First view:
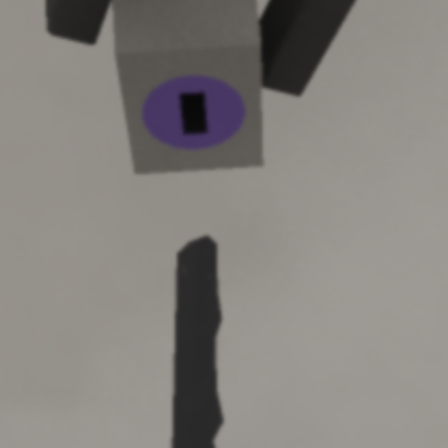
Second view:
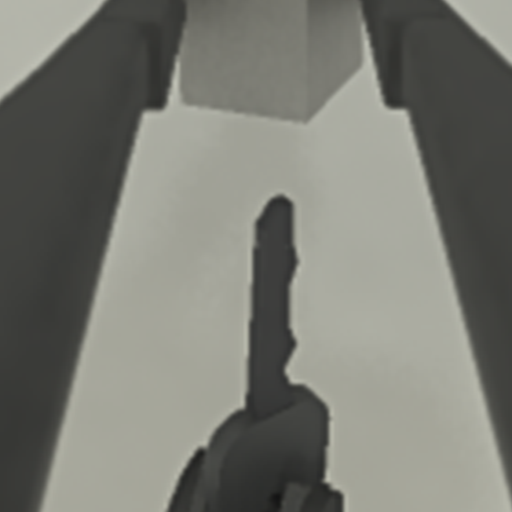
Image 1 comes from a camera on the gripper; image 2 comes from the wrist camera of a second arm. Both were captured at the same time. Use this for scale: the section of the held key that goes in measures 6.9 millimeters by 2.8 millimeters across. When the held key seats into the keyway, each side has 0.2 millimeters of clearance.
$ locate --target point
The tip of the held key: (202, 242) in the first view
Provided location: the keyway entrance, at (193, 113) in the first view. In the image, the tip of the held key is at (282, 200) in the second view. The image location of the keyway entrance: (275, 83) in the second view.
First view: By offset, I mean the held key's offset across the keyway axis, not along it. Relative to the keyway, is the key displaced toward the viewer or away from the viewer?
Away from the viewer

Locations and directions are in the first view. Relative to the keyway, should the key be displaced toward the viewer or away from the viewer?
Toward the viewer

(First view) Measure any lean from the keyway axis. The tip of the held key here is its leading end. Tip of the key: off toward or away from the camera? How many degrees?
Toward, 2°

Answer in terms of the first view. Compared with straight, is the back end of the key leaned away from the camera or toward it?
Away from the camera

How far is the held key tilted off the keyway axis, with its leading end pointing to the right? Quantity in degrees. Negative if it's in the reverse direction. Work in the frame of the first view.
4

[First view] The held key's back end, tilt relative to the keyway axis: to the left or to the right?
Left

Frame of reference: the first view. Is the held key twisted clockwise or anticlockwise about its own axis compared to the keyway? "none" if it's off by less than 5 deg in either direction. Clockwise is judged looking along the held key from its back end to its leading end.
Anticlockwise
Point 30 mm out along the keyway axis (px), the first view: (208, 321)
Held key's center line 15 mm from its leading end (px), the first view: (200, 352)
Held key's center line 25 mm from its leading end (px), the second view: (273, 359)
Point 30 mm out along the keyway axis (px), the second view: (277, 291)
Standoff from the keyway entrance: 18 mm
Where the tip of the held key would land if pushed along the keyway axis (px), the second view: (281, 78)
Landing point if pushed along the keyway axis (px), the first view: (194, 124)
